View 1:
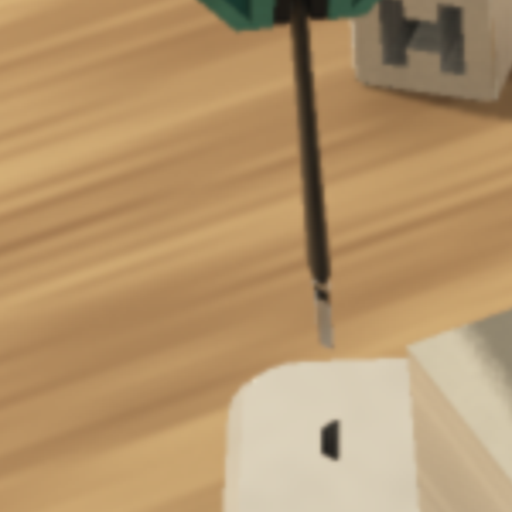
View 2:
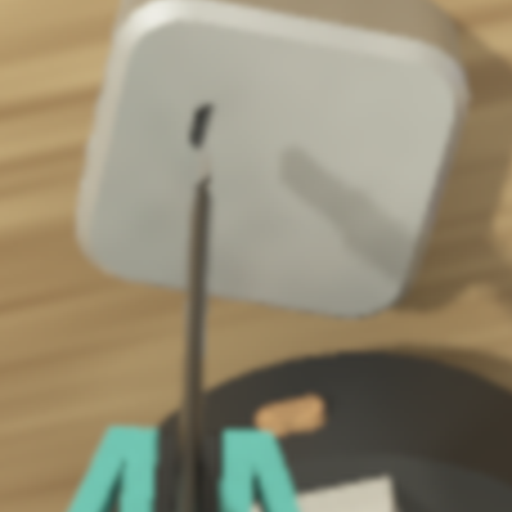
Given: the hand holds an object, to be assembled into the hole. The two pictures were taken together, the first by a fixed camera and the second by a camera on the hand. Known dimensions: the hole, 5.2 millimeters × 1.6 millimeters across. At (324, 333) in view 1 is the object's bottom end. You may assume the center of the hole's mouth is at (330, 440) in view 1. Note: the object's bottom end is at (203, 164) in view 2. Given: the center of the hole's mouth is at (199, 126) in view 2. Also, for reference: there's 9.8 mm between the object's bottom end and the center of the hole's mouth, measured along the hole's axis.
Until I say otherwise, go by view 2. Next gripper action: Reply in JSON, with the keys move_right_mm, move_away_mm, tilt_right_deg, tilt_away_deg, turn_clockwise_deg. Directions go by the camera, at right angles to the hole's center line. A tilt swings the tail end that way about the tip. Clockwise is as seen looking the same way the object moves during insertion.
{"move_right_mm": -0.5, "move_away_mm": 2.4, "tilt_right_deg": 0, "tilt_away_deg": 0, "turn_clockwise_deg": 8}
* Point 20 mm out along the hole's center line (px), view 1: (313, 259)
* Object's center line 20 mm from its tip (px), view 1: (309, 146)
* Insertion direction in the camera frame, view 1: [-0.02, 0.75, 0.66]
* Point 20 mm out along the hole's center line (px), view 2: (190, 263)
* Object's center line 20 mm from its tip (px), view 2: (196, 316)
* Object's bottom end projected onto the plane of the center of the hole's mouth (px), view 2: (207, 102)
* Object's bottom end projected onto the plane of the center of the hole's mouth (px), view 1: (332, 420)
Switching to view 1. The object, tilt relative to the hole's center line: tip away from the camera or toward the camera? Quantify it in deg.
0.3 degrees toward
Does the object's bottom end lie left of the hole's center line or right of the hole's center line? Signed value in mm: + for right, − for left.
0
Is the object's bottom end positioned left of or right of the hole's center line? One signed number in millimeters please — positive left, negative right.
0
